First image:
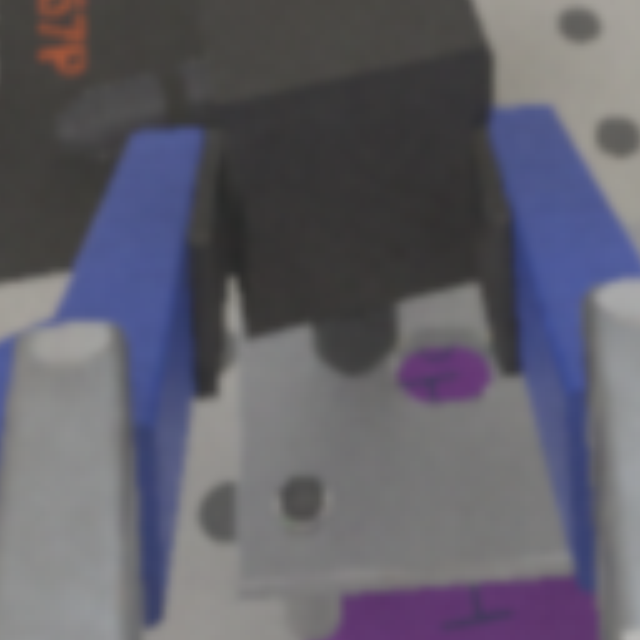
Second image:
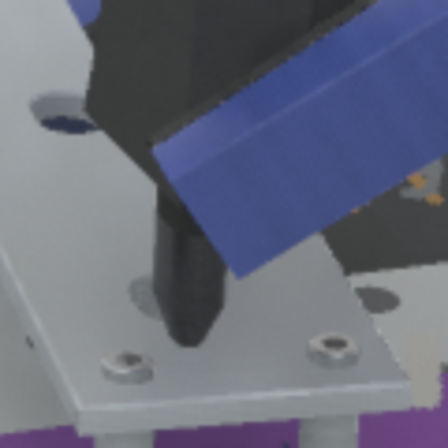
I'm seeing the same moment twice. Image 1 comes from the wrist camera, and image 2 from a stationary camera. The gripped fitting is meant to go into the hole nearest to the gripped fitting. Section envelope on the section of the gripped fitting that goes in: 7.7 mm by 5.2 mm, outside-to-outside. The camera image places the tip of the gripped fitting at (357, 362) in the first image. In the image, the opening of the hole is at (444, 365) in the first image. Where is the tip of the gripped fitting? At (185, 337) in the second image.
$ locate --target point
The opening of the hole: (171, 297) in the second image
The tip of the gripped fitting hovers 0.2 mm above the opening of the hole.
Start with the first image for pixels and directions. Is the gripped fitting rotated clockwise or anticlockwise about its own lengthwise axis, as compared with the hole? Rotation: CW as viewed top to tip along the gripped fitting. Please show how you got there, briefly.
Across its tip, its midline runs from (337, 367) to (377, 357)
Matched to the hole, that would run from (336, 363) to (378, 360)
So it's rolled about 10° anticlockwise
Answer: anticlockwise
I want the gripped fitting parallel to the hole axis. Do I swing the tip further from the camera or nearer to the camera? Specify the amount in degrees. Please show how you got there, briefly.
Tip at (357, 362)
30 mm back along its center line: (344, 152)
If it were straight, that would be at (345, 151)
The difference has a component of 0.8 px nearer to the camera
At about 11.08 px/mm, that's 0.8 / 11.08 = 0.1 mm
Its top leans asin(0.1 / 30) = 0° that way
Answer: 0 degrees
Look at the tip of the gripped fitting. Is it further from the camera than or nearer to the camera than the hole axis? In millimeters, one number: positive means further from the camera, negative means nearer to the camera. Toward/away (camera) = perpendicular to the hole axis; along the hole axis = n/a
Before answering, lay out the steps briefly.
The first image: tip at (357, 362), hole at (444, 365)
The second image: tip at (185, 337), hole at (171, 297)
Let g be the gap along the axis, d the offset away from the first image's camera, and s the offset to the right in the first image
s ≈ -7.7 mm
In the first image it looks 0.1 mm out along the axis: 0.49 g + 0.87 d + 0.04 s = 0.1
In the second image it looks -3.3 mm out along the axis: 0.89 g - 0.11 d + 0.45 s = -3.3
Solving: g = 0.2 mm, d = 0.3 mm
Answer: 0.3
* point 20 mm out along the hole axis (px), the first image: (443, 229)
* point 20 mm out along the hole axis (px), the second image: (183, 89)
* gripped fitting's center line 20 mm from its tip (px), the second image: (198, 127)
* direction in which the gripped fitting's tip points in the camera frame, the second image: [-0.09, 0.86, 0.49]
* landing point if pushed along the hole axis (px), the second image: (185, 339)
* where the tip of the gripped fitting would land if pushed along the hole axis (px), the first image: (357, 363)
